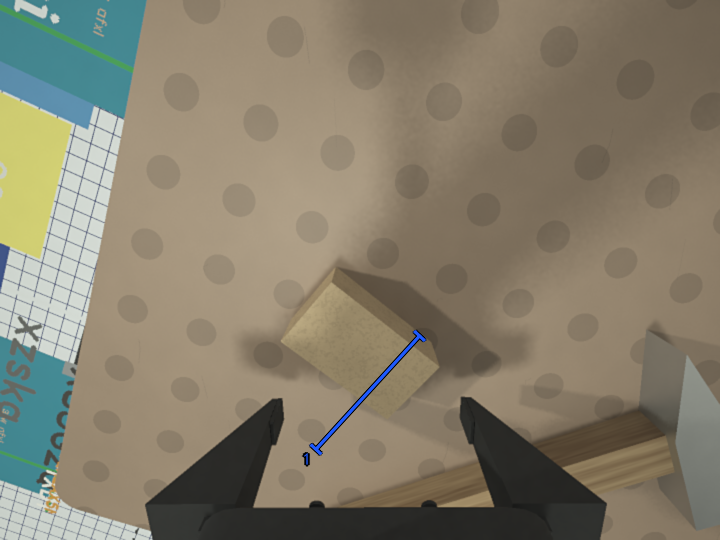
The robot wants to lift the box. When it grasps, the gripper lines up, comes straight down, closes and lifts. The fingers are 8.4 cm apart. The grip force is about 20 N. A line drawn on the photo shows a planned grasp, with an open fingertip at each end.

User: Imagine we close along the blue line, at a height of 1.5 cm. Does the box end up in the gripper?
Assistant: Yes
